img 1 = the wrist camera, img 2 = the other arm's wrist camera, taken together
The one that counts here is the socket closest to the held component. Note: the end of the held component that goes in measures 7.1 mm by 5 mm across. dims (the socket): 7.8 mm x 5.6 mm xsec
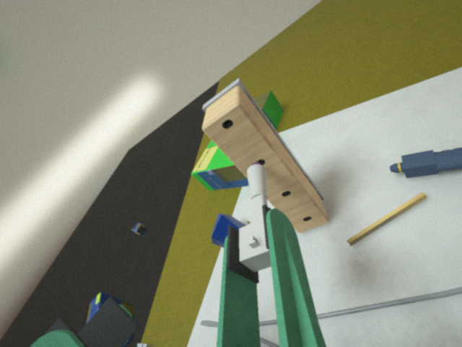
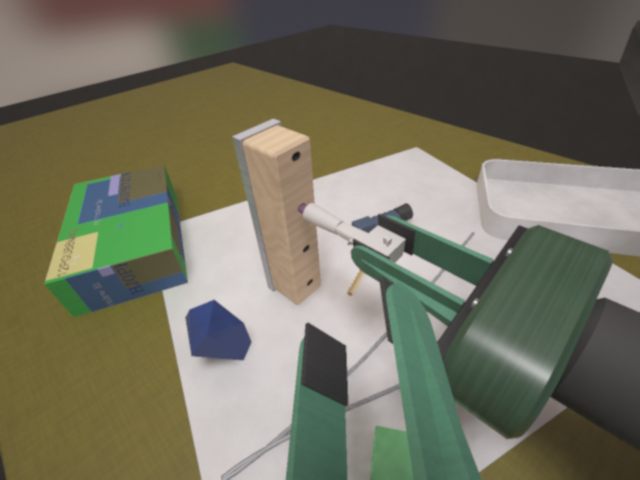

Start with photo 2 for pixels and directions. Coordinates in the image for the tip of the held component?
(301, 208)
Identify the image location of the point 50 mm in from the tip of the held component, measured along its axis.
(359, 238)
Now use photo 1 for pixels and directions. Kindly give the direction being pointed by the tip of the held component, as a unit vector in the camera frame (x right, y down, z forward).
[0.03, -0.64, 0.77]
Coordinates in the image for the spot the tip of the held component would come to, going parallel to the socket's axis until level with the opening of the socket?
(255, 162)
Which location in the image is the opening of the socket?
(260, 163)
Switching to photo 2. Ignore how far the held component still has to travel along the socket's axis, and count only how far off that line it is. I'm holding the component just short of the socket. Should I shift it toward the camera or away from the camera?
I should shift it away from the camera.
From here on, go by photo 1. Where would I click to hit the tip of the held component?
(255, 164)
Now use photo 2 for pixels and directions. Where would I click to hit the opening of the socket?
(301, 207)
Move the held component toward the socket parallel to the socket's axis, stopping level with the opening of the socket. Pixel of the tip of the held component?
(298, 206)
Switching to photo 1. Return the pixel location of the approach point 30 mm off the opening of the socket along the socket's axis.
(263, 191)
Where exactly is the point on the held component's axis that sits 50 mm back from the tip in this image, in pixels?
(260, 219)
